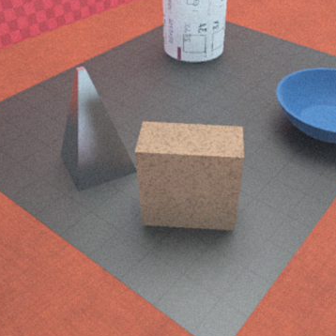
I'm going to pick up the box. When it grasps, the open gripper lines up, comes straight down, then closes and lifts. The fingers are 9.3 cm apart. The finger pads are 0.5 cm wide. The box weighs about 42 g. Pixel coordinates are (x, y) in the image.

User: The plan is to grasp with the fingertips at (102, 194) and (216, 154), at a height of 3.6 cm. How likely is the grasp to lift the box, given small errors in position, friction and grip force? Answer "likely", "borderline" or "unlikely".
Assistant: unlikely
